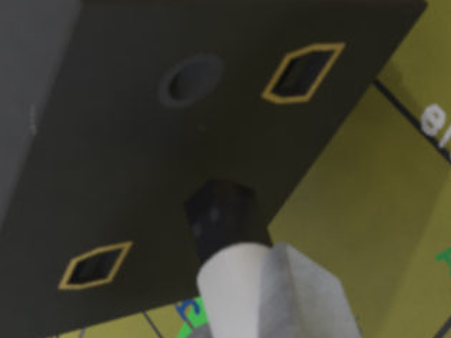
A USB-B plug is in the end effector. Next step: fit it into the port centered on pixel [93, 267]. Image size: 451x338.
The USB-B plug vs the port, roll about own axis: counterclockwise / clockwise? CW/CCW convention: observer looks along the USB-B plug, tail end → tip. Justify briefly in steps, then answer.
Across its tip, its midline runs from (196, 215) to (234, 180)
Matched to the port, that would run from (204, 217) to (227, 178)
So it's rolled about 18° clockwise
Answer: clockwise
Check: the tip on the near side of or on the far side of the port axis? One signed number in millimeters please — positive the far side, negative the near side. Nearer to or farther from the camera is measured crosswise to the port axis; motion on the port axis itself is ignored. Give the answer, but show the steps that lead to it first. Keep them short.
Tip at (215, 198), port at (93, 267)
Gap along the axis ≈ 5.5 mm
Pushed straight in, it lands at (195, 167)
Its miss has a component of 35.6 px to the near side
Scale that way ≈ 3.22 px/mm
Offset = 35.6 / 3.22 = 11.1 mm
Answer: -11.1
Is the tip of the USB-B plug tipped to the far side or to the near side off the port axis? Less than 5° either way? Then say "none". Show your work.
If it were straight, the USB-B plug would be seen about 64° from end-on
It's seen about 51° from end-on
Its tail end leans 64 - 51 = 13° to the near side, so its tip points to the far side
Answer: far side
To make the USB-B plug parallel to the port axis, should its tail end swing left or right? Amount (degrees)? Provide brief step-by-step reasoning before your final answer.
Tip at (215, 198)
20 mm back along its center line: (254, 319)
If it were straight, that would be at (291, 316)
The difference has a component of 35.1 px left
At about 7.84 px/mm, that's 35.1 / 7.84 = 4.5 mm
Its tail end leans asin(4.5 / 20) = 13° that way, so its tip points right
Answer: 13° right
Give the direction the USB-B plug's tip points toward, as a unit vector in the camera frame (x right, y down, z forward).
[-0.28, -0.82, 0.49]
